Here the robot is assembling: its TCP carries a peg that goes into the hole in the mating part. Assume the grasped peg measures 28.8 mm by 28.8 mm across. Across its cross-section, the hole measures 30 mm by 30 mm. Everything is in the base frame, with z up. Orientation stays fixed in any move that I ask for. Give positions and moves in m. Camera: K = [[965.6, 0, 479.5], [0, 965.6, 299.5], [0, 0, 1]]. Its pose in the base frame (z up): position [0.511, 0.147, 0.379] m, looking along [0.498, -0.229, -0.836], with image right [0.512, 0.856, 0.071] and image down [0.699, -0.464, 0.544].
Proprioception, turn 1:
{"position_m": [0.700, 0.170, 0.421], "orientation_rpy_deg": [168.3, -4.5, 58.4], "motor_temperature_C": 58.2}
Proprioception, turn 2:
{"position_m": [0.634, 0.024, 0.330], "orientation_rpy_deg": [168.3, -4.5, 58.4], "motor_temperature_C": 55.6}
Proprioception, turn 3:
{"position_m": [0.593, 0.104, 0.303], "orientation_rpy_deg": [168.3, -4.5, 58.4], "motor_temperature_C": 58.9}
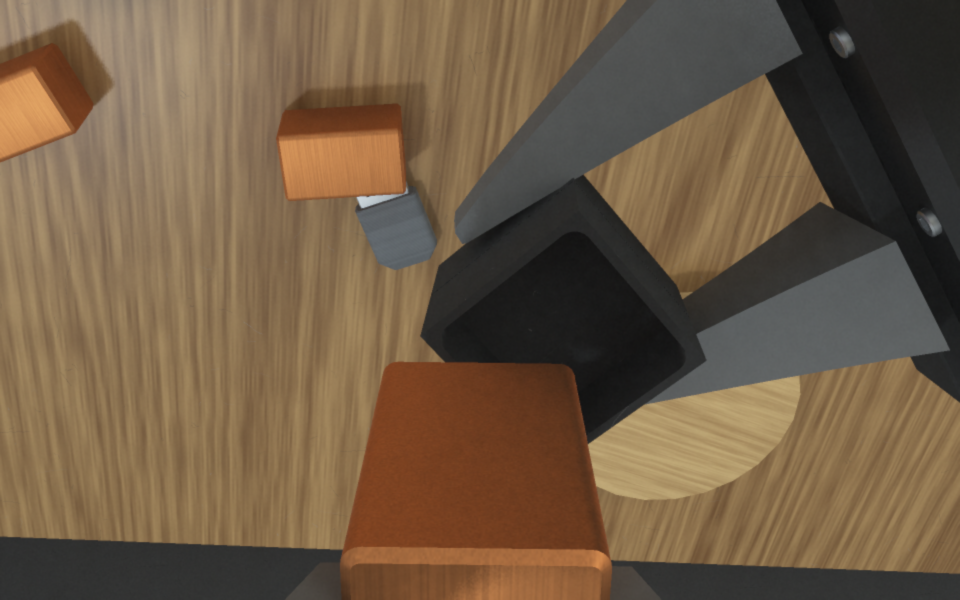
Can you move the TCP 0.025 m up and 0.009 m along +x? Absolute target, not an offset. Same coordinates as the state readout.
[0.602, 0.104, 0.328]

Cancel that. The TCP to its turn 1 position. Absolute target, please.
[0.700, 0.170, 0.421]

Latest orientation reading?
[168.3, -4.5, 58.4]
